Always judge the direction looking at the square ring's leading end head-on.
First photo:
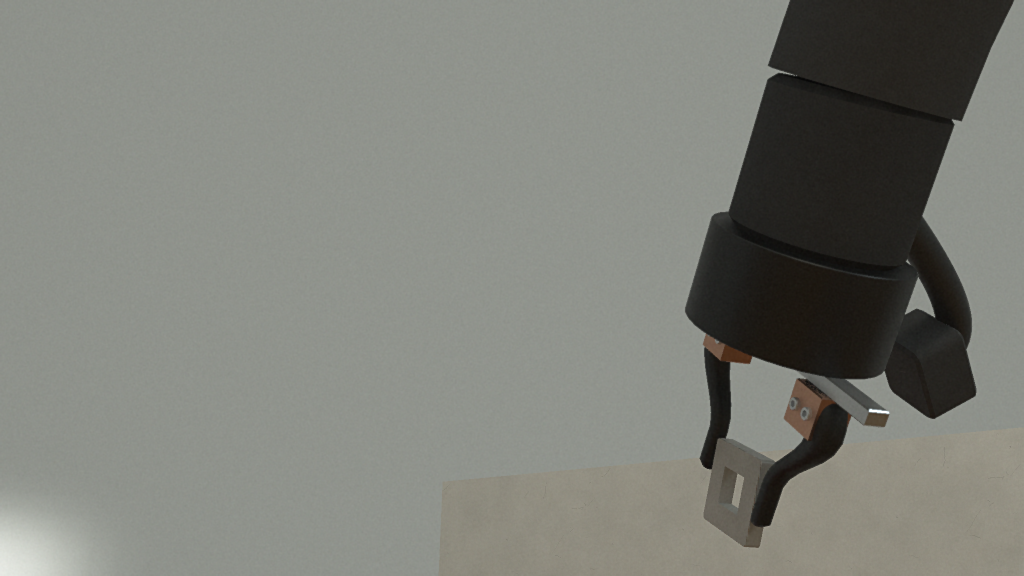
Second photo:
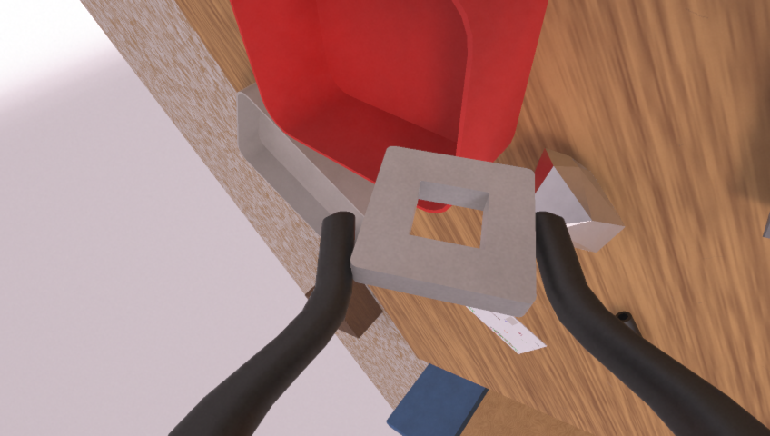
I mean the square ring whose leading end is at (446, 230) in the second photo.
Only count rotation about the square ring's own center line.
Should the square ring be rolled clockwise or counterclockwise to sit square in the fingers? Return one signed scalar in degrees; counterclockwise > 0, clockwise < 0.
-13
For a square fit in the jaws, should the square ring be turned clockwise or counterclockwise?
clockwise
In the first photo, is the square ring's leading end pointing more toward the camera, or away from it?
toward
